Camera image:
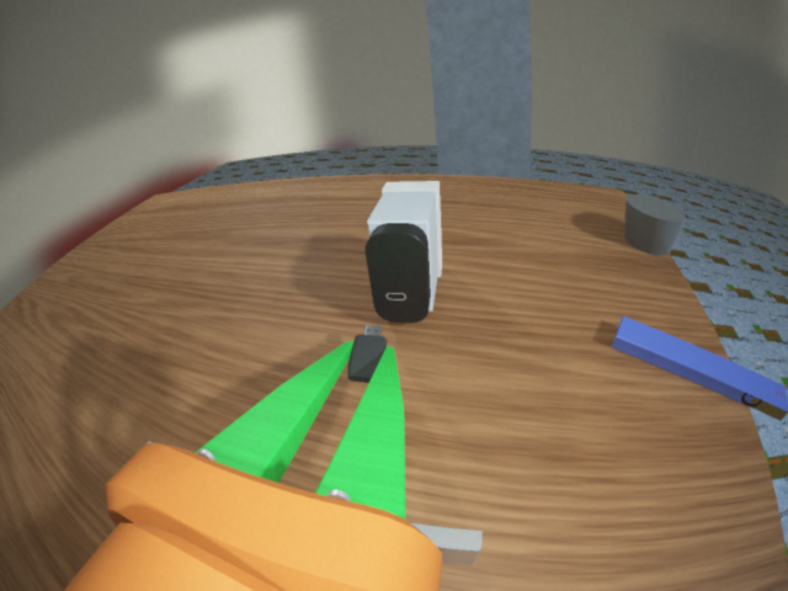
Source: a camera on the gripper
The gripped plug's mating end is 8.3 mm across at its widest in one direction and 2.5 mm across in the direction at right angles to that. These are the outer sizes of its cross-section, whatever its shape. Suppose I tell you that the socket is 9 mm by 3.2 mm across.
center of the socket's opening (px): [396, 296]
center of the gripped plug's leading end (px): [373, 326]
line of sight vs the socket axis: 38 deg
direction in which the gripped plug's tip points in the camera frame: [0.13, -0.71, 0.69]
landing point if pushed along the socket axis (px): [383, 298]
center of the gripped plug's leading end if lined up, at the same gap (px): [387, 325]
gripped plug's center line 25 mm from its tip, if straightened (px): [360, 365]
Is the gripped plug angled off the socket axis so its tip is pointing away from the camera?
no
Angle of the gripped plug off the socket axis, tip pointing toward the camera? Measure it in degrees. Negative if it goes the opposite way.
8
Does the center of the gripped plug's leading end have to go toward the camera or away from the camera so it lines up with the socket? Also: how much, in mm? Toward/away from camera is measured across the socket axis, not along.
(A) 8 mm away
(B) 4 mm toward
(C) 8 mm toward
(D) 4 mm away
B
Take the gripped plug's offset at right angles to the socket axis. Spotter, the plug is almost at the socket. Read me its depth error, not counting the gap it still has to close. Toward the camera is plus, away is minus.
-4 mm
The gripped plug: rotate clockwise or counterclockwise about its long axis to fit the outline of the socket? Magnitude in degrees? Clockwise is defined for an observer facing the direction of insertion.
counterclockwise, 4 deg
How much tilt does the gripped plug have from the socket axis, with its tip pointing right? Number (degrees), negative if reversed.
-5
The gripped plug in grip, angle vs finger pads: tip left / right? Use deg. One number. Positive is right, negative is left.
-3
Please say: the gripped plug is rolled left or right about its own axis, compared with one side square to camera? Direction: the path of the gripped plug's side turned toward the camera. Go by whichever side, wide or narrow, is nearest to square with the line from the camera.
left
